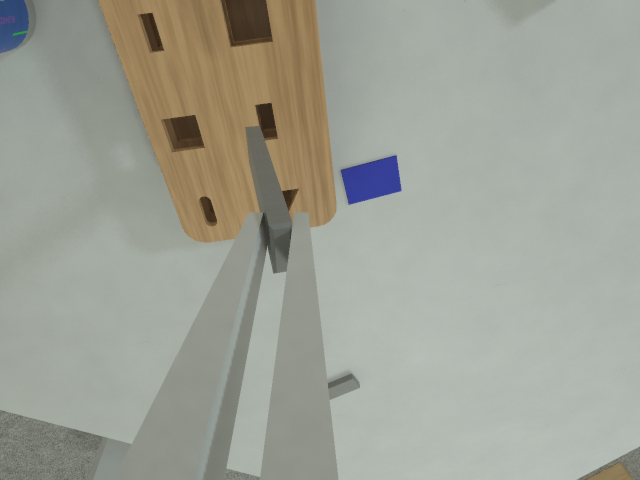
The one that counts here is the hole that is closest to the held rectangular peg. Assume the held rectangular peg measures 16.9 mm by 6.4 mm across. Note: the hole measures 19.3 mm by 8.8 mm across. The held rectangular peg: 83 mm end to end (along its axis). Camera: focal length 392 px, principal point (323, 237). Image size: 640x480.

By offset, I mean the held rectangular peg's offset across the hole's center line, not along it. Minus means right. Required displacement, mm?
-4.8 mm
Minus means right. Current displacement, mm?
4.8 mm
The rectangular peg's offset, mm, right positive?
-4.8 mm
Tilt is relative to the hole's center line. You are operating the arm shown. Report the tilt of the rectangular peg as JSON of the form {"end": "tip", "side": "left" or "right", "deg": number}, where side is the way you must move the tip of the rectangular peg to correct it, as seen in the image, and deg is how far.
{"end": "tip", "side": "right", "deg": 8}
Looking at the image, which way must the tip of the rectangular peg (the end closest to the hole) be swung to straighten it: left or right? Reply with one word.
right
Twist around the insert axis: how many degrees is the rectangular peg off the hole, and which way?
6°, clockwise
